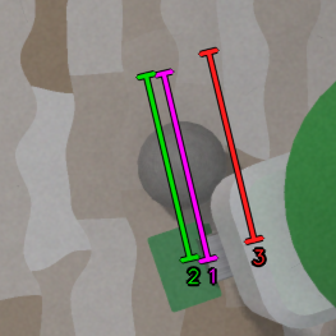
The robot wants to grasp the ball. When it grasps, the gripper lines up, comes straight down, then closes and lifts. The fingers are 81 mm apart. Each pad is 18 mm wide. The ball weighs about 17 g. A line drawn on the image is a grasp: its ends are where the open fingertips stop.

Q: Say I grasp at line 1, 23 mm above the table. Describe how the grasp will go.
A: It's held firmly, and lifts cleanly.
